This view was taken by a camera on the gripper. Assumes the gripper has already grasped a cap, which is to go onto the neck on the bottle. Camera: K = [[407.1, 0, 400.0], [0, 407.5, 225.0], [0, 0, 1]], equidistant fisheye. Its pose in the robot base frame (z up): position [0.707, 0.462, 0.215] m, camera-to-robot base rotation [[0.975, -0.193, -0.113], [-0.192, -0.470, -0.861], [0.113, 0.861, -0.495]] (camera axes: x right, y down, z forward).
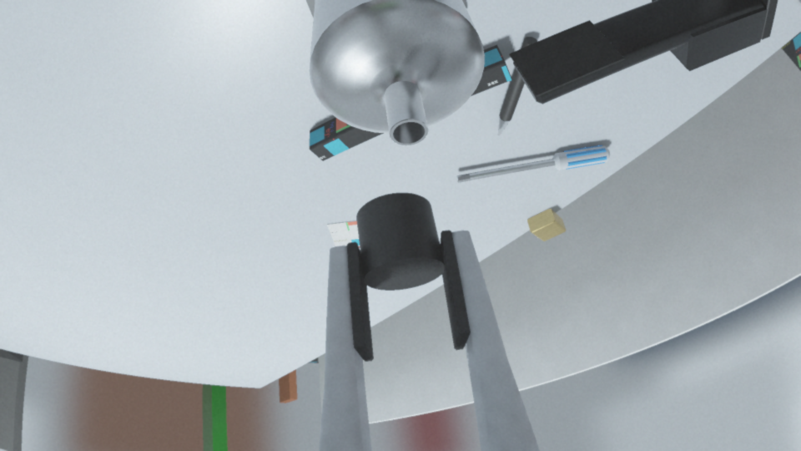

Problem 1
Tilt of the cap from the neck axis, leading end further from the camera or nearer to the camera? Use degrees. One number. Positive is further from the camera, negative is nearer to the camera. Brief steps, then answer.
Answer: Leading end at (393, 213)
10 mm back along its center line: (400, 252)
If it were straight, that would be at (398, 252)
The difference has a component of 0.4 px further from the camera
At about 2.04 px/mm, that's 0.4 / 2.04 = 0.2 mm
Its back end leans asin(0.2 / 10) = 1° that way, so its leading end points nearer to the camera
Final answer: -1
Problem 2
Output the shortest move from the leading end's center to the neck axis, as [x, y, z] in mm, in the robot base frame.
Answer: [6.1, -4.5, 0.0]
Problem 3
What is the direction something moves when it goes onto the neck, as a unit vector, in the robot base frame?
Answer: [0.00, 0.00, -1.00]
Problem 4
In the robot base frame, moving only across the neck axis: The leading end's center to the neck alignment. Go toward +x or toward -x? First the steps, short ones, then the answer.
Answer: Move to the right ≈ 6.6 mm, along [0.99, -0.10, 0.00]
Move further from the camera ≈ 3.9 mm, along [-0.10, -0.99, 0.00]
x: 6.6 × 0.99 + 3.9 × -0.1 = 6.1 mm
Final answer: +x
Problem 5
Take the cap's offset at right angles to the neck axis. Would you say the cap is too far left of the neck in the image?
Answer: Yes
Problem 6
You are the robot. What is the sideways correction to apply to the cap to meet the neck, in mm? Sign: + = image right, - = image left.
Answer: +6.6 mm
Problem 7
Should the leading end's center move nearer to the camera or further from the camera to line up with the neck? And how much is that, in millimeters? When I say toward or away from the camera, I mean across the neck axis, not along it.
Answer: 3.9 mm further
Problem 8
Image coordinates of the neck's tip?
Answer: (409, 133)
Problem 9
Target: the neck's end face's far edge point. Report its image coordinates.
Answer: (410, 145)
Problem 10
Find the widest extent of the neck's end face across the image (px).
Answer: 39
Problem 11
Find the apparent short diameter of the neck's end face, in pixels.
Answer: 26
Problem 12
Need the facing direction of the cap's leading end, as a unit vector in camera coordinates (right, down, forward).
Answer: [-0.16, -0.87, 0.48]
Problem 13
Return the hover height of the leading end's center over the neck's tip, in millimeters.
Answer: 26.9
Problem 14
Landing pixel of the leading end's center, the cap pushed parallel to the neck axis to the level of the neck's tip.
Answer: (383, 127)
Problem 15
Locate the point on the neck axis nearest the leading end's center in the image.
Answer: (423, 217)
